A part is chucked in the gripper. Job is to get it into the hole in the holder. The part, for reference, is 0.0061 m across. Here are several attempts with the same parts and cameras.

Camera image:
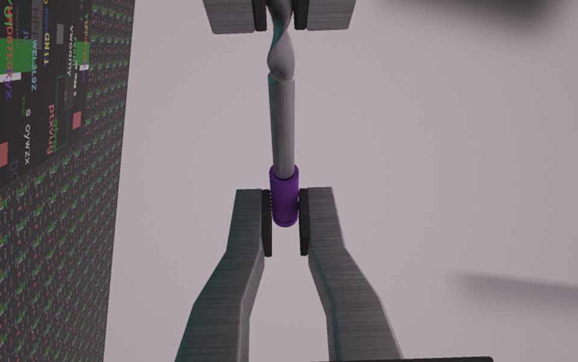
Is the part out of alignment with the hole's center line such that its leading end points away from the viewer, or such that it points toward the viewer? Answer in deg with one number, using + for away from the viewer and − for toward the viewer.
0
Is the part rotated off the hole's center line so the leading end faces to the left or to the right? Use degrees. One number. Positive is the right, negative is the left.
0
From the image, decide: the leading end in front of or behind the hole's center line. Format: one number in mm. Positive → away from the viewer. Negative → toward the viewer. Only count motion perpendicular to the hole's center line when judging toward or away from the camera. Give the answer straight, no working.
0
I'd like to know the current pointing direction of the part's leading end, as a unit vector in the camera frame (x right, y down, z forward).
[0.01, 0.60, 0.80]

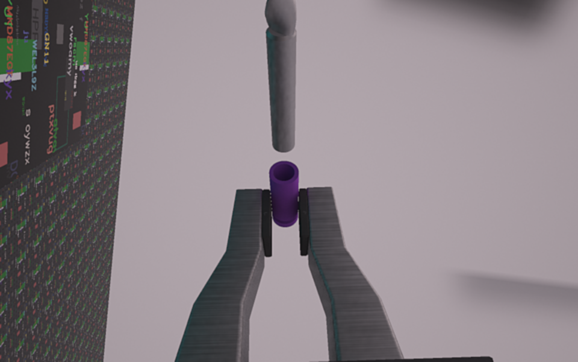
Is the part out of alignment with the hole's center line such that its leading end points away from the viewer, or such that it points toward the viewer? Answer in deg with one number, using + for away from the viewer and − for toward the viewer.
1
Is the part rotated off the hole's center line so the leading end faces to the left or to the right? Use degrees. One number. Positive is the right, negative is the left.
0
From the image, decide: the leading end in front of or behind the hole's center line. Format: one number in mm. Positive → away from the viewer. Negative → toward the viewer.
0
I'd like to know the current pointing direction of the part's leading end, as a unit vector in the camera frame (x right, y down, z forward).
[0.00, 0.58, 0.81]

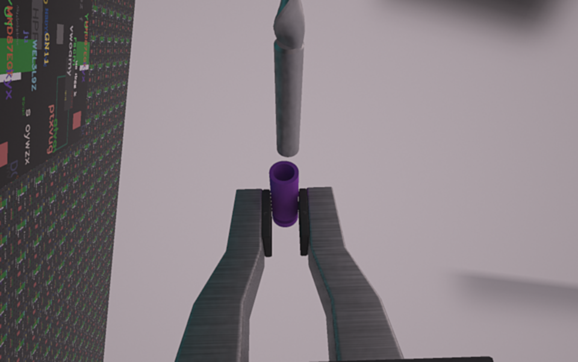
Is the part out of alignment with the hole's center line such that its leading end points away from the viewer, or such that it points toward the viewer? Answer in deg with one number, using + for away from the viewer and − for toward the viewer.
3
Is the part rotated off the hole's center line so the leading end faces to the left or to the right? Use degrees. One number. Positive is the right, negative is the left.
-1
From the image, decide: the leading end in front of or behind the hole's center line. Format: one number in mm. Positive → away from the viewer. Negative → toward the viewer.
0
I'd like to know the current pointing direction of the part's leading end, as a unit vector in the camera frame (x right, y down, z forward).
[-0.01, 0.55, 0.84]

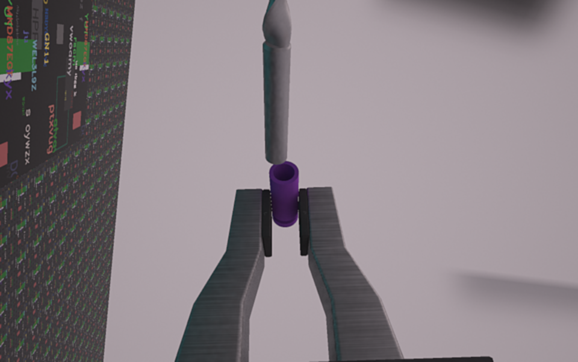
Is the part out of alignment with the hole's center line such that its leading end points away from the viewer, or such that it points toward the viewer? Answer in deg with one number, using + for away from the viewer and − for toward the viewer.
-5
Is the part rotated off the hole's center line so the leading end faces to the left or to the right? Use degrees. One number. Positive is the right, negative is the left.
-2
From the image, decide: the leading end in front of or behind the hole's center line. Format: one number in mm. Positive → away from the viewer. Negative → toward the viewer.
0
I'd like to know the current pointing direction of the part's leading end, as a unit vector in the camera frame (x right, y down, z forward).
[-0.03, 0.66, 0.75]

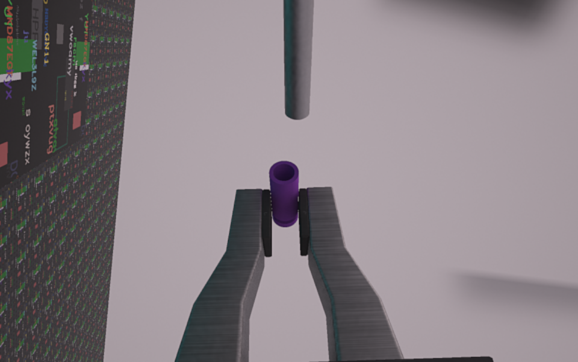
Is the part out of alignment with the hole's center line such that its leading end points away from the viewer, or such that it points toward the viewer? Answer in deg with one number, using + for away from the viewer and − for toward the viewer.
-8
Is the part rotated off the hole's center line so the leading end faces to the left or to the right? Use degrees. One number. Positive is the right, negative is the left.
0
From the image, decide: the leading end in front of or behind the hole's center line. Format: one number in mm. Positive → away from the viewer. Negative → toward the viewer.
0
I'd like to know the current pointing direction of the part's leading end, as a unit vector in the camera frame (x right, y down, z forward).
[0.00, 0.70, 0.71]

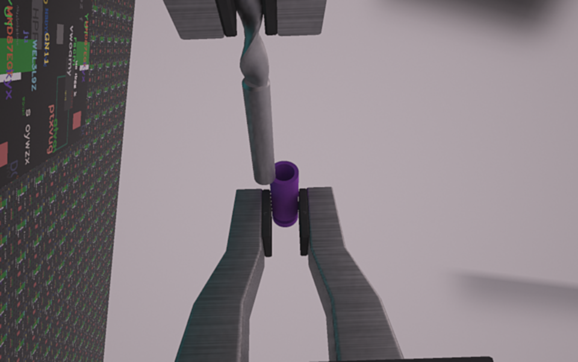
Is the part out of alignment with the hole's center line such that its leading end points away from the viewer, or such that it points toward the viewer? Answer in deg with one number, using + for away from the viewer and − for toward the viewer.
0
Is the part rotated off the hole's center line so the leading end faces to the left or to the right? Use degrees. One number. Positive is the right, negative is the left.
0
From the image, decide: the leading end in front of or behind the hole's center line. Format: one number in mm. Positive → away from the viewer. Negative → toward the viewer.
-3
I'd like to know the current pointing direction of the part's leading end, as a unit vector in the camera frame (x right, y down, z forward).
[0.01, 0.60, 0.80]

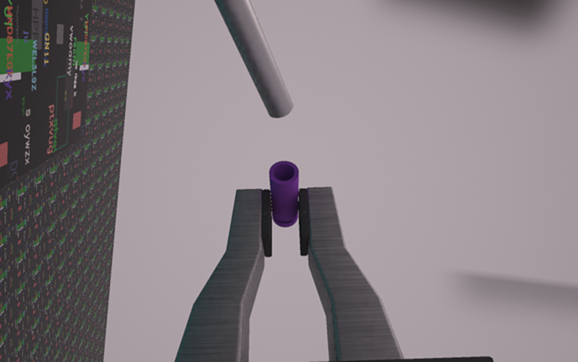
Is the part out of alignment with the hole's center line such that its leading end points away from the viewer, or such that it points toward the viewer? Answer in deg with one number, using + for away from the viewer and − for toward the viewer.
-8
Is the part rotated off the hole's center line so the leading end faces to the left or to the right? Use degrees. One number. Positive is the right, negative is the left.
19
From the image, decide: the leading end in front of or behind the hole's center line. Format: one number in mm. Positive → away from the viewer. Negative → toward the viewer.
-3
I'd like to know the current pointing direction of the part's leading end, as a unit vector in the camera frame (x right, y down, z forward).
[0.34, 0.66, 0.67]

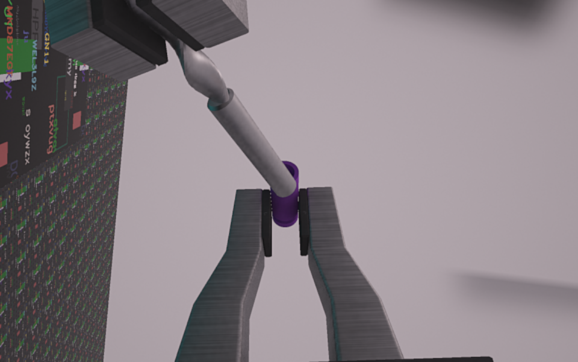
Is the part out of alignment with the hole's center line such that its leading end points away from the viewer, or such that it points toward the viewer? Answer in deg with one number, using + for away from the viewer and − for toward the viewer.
1
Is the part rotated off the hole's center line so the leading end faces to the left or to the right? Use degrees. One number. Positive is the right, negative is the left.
22
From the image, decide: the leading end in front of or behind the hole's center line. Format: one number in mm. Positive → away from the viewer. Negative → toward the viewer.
-10
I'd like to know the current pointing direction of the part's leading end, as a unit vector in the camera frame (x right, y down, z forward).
[0.38, 0.53, 0.76]
